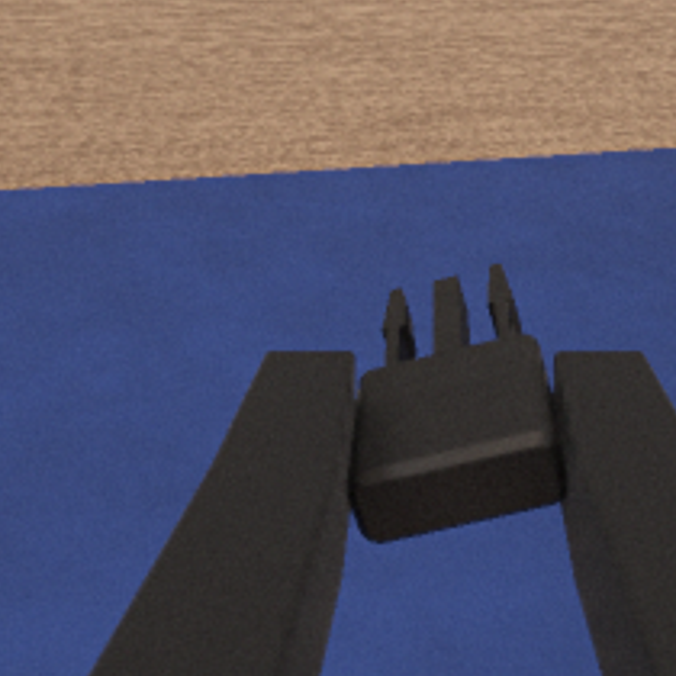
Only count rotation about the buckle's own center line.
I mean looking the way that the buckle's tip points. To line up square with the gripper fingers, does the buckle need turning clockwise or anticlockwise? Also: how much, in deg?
clockwise, 15°
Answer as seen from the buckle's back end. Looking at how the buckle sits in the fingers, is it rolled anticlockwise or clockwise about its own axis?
anticlockwise
